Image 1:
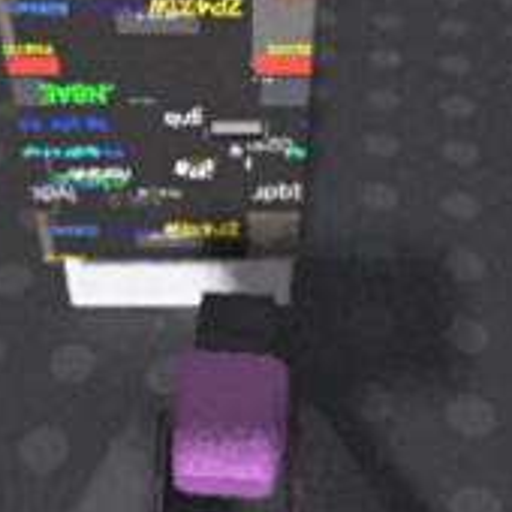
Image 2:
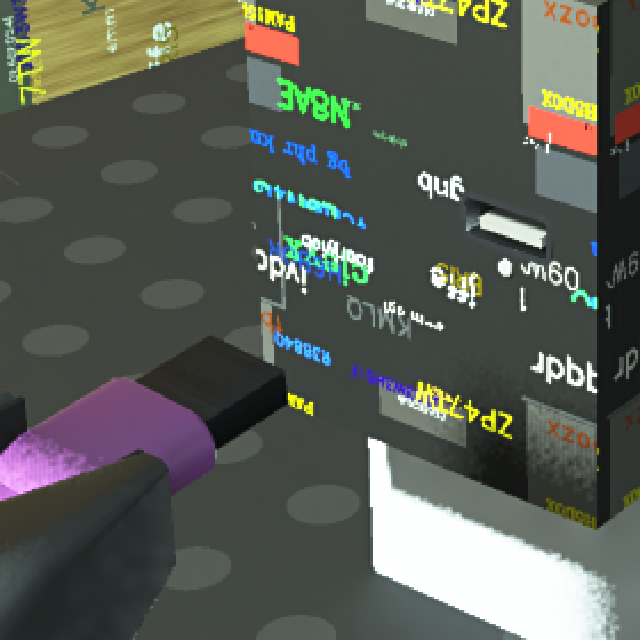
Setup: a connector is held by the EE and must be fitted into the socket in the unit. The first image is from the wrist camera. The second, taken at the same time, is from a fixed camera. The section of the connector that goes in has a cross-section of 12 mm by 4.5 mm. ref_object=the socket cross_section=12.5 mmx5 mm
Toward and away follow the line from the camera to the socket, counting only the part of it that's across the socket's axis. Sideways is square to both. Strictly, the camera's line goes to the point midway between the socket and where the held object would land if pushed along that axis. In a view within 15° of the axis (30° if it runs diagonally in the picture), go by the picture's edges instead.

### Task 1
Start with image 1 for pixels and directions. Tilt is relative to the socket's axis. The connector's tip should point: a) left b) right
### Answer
a
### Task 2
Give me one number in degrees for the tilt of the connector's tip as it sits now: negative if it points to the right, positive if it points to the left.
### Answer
-4°
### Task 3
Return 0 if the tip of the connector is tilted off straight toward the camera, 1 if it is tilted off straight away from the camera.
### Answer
0
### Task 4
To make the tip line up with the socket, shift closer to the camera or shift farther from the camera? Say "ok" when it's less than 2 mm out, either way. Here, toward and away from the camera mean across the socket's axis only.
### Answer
ok
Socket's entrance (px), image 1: (236, 129)
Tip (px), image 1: (238, 299)
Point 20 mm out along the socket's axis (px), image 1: (236, 198)
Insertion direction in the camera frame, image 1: [0.00, -0.67, 0.75]
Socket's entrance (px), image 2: (505, 228)
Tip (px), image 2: (250, 368)
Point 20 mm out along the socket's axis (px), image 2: (398, 289)
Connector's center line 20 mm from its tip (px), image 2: (105, 459)
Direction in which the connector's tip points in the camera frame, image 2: [0.64, -0.38, 0.67]
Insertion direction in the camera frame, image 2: [0.59, -0.30, 0.75]
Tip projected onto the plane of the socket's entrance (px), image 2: (505, 223)
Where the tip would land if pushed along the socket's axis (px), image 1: (236, 126)
